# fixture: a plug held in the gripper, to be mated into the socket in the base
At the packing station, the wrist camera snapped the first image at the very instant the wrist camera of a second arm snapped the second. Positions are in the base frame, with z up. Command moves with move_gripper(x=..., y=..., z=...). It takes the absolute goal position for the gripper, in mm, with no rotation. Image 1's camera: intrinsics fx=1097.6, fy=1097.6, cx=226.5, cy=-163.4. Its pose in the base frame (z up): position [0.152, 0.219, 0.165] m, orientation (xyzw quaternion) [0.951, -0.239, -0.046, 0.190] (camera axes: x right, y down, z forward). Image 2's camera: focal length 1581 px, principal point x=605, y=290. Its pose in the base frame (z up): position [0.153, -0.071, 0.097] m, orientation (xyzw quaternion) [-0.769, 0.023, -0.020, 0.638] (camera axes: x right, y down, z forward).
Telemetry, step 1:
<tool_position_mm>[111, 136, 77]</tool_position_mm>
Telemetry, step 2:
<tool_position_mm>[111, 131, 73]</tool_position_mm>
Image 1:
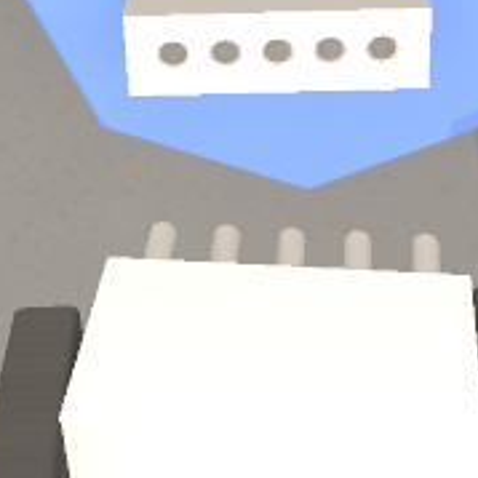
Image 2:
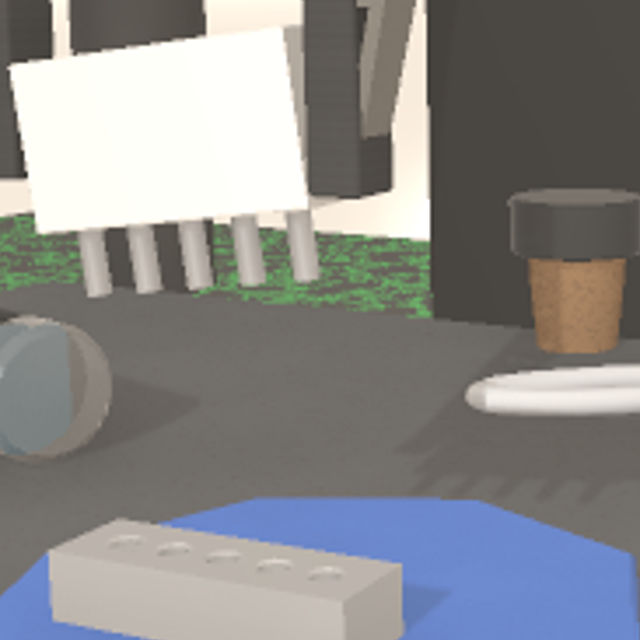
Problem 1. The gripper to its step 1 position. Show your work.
Now at [111, 131, 73]
Move by [0, 5, 4]
x: 111 + 0 = 111
y: 131 + 5 = 136
z: 73 + 4 = 77
=> move_gripper(x=111, y=136, z=77)
